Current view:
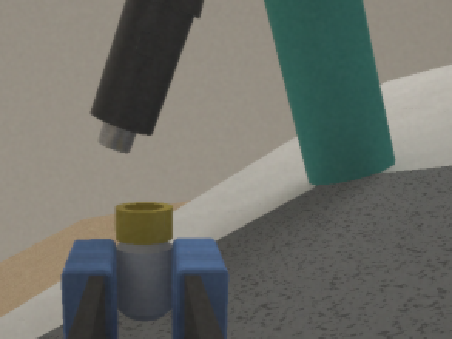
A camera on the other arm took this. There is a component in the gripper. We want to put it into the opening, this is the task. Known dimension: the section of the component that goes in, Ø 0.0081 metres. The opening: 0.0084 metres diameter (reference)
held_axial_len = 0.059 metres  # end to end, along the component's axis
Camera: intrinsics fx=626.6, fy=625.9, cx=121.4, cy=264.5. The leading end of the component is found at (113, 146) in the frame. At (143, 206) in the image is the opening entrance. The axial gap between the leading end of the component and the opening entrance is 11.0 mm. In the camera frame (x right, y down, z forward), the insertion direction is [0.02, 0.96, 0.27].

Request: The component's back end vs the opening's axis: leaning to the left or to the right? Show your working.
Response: Tip at (113, 146)
30 mm back along its center line: (157, 16)
If it were straight, that would be at (110, 9)
The difference has a component of 46.7 px to the right
At about 4.56 px/mm, that's 46.7 / 4.56 = 10.2 mm
Its back end leans asin(10.2 / 30) = 20° that way, so its tip points to the left
Final answer: Right

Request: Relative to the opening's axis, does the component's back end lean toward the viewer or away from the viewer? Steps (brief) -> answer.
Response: If it were straight, the component would be seen about 85° from end-on
It's seen about 79° from end-on
Its back end leans 85 - 79 = 6° toward the viewer, so its tip points away from the viewer
Final answer: Toward

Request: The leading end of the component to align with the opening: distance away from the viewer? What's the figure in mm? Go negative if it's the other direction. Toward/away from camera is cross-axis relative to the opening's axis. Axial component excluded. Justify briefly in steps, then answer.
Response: Tip at (113, 146), opening at (143, 206)
Gap along the axis ≈ 11.0 mm
Pushed straight in, it lands at (114, 193)
Its miss has a component of 13.9 px away from the viewer
Scale that way ≈ 0.75 px/mm
Offset = 13.9 / 0.75 = 18.5 mm
Final answer: -18.5
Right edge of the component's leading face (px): (129, 152)
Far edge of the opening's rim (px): (143, 203)
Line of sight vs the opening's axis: 80 degrees
